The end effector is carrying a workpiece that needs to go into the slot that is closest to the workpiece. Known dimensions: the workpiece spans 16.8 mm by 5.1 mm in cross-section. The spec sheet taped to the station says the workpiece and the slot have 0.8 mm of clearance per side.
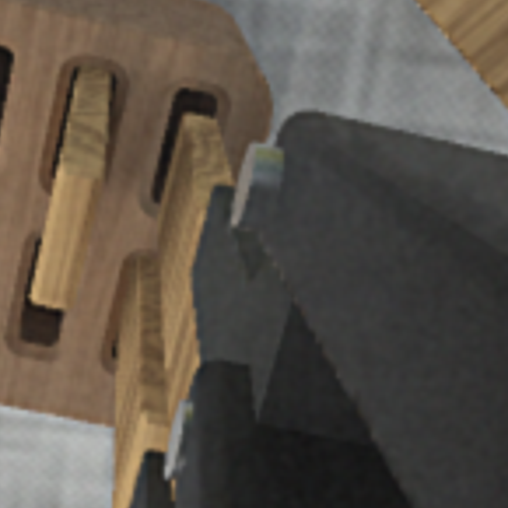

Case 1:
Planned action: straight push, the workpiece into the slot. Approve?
Yes. It's lined up and straight, so push it straight in.

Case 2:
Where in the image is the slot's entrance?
(184, 152)

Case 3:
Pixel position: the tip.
(186, 171)

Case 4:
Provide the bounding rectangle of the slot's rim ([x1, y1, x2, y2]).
[148, 88, 221, 214]

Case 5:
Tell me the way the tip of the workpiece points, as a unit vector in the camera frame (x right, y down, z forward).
[-0.01, -0.35, 0.94]

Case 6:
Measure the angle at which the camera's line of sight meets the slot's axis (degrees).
15

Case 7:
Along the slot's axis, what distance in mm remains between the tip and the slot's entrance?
Unclear from nearly end-on: probably 0 to 17 mm. A look from the side would help.

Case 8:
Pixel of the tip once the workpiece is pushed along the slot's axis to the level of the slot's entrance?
(183, 152)
